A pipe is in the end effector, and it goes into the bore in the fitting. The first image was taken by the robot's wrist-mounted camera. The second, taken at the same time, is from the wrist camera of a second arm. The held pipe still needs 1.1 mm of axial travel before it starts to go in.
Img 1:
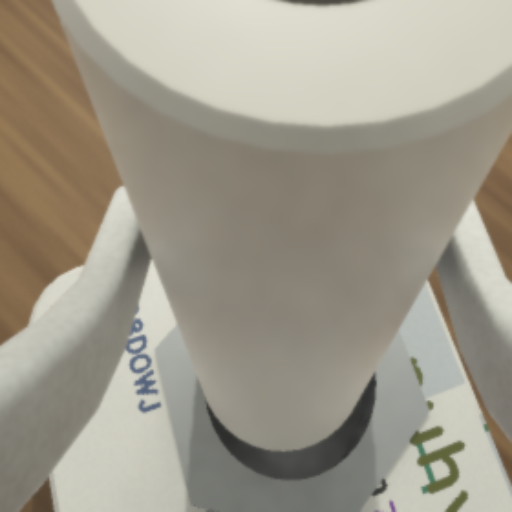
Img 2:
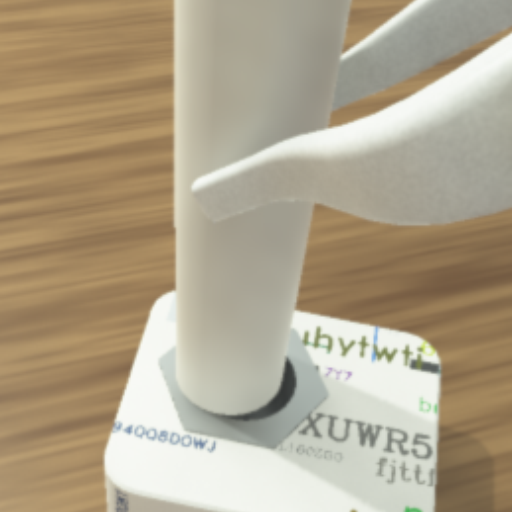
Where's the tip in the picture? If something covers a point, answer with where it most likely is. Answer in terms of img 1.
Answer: (282, 354)
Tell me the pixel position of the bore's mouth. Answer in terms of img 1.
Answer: (290, 379)
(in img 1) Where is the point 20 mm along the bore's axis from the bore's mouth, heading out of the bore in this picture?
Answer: (295, 362)
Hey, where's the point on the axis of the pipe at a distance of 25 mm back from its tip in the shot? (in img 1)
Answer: (284, 322)
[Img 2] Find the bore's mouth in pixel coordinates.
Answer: (243, 376)
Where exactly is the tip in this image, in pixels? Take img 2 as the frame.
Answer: (228, 371)
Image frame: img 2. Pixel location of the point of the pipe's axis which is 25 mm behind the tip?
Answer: (234, 311)
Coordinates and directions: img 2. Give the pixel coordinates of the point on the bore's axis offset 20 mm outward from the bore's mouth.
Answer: (251, 330)
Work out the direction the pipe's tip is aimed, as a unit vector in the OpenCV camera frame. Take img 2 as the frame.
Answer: [-0.04, 0.55, 0.84]
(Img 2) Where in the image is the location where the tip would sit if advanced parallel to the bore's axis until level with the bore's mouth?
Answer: (228, 373)
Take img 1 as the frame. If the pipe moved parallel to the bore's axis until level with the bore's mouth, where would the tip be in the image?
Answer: (282, 355)
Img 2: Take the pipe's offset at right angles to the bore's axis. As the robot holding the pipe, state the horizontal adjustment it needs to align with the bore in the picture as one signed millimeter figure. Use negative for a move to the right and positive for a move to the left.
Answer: -4 mm
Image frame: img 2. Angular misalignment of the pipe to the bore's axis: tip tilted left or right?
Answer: right
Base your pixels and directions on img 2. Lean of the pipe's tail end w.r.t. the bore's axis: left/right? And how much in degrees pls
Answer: 2° left
